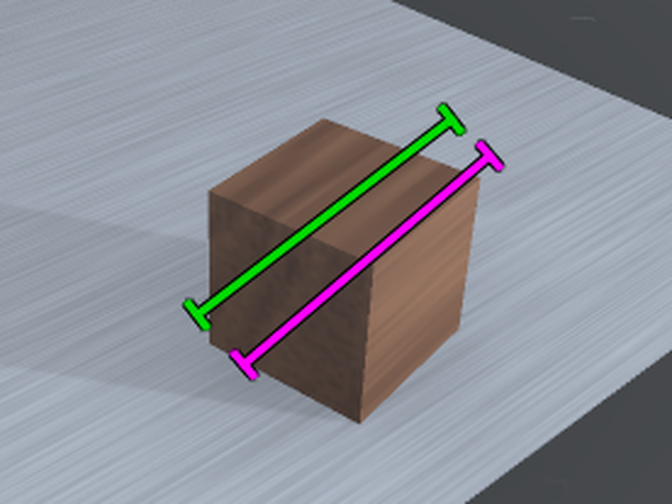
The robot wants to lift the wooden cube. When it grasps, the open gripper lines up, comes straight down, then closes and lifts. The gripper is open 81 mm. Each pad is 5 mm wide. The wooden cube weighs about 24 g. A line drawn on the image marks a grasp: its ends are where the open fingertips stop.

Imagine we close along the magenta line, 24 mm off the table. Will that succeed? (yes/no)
yes
